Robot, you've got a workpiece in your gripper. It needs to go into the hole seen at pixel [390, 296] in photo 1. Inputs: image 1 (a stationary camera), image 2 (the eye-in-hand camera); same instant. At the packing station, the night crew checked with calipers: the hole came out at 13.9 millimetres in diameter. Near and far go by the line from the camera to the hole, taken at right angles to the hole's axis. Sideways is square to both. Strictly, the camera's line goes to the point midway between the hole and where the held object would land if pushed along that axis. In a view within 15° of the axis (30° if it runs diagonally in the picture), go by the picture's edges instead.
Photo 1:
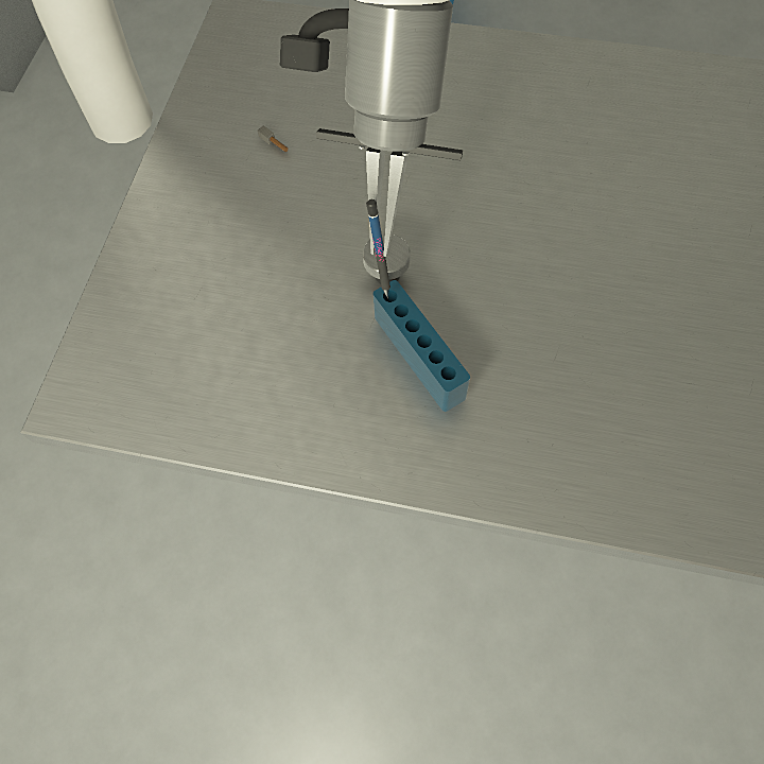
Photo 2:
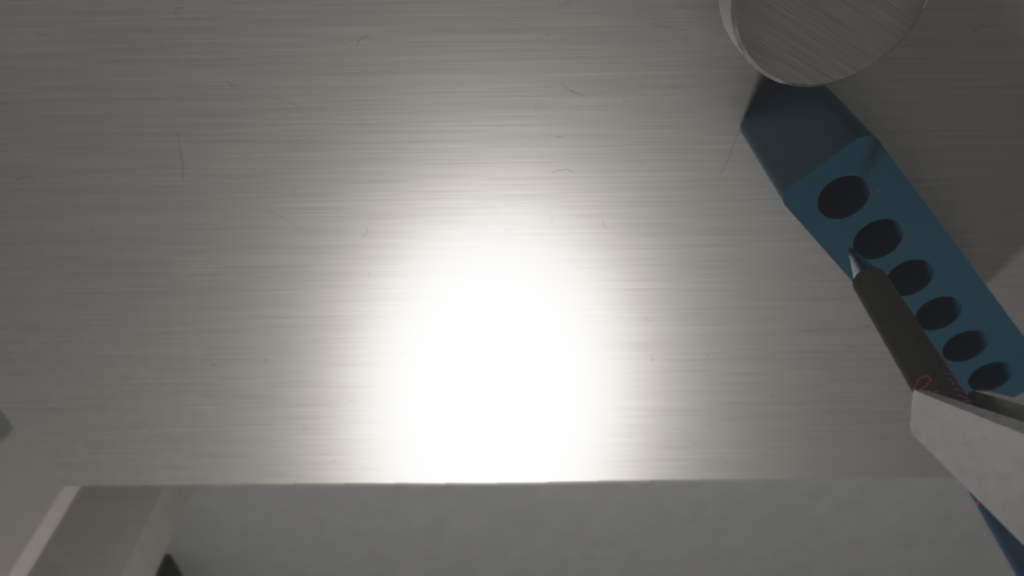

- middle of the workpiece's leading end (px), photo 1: (387, 298)
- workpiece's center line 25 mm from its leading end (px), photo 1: (385, 281)
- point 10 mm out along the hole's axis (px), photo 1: (389, 290)
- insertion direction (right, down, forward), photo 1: [0.03, 0.42, 0.91]
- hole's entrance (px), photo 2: (843, 197)
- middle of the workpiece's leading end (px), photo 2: (849, 248)
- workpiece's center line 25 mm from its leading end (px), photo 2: (880, 299)
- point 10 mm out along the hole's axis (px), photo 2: (857, 216)
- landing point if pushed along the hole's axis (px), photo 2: (834, 226)
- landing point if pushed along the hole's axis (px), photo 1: (388, 304)
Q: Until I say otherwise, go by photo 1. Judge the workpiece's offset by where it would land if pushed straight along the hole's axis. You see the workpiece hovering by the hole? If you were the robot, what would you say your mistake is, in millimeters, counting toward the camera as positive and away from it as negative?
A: +9.1 mm
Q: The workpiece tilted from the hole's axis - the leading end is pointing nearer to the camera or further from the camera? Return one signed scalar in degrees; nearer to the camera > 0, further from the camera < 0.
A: +6
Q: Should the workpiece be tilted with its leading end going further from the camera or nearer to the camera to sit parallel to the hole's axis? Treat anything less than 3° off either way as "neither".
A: further
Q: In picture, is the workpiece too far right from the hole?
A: No
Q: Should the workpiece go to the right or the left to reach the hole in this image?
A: The right
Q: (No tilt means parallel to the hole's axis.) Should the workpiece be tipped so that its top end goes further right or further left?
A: right
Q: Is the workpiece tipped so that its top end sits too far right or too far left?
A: left
